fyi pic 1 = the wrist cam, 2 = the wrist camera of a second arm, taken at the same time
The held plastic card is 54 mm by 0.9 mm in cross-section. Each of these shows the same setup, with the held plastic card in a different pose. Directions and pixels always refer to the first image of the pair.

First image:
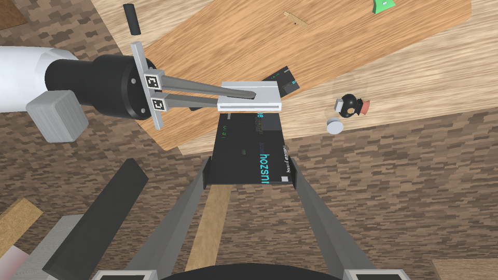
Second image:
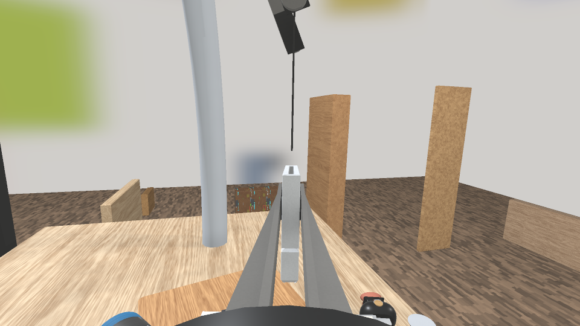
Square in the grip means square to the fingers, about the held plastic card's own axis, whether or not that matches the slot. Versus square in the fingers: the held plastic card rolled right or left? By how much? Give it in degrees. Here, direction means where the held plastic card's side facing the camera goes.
0°

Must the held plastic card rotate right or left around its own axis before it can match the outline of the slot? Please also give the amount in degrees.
0°

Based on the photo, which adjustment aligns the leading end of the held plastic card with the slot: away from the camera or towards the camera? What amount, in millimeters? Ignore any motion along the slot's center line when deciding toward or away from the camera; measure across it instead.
0.0 mm

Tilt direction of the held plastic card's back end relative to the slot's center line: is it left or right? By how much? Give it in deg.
0°
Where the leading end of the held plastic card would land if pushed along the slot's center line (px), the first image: [249, 107]
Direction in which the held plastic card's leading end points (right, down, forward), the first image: [0.00, -0.61, 0.79]

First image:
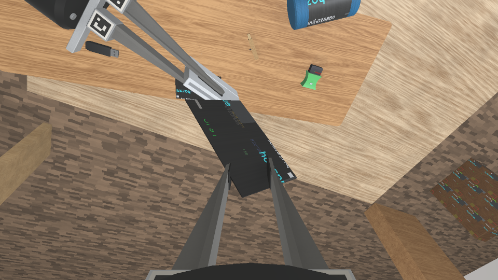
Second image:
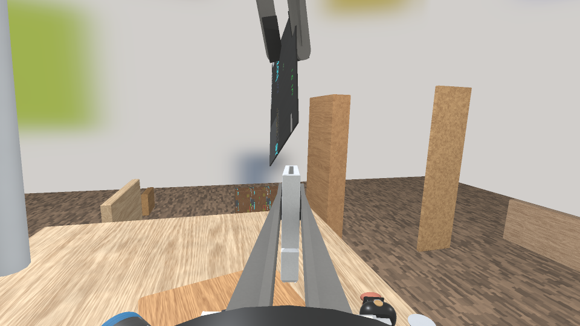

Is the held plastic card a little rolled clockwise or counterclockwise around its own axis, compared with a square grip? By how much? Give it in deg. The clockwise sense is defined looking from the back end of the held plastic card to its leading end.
Clockwise, 33°

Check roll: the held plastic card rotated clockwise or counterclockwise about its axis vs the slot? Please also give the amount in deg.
Counterclockwise, 18°

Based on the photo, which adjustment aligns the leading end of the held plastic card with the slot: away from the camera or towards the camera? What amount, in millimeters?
Away, 8.4 mm

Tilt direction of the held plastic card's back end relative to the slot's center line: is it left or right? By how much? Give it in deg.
Right, 21°
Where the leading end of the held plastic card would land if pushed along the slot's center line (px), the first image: [214, 93]
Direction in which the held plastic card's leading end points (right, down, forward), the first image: [-0.51, -0.74, 0.44]

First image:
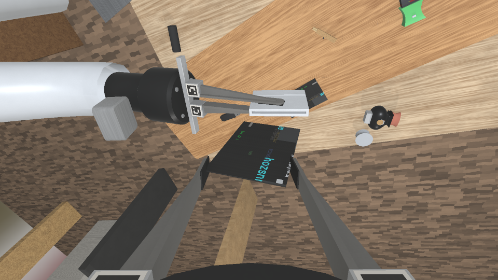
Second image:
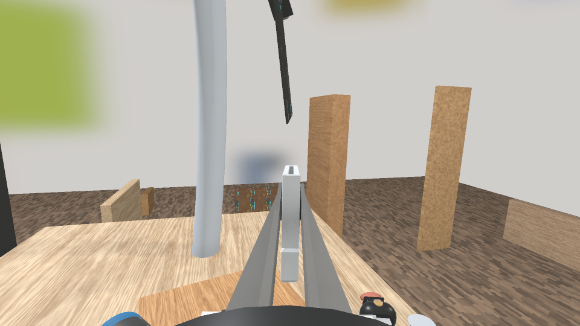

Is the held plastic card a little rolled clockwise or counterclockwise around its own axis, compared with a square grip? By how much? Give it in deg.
Clockwise, 2°

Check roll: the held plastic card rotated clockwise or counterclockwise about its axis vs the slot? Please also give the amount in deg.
Clockwise, 3°

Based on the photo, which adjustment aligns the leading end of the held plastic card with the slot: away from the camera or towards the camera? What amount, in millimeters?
Away, 1.3 mm

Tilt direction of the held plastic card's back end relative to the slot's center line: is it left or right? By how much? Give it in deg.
Left, 10°
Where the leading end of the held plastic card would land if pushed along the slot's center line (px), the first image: [271, 111]
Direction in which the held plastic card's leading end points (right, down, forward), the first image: [0.29, -0.44, 0.85]
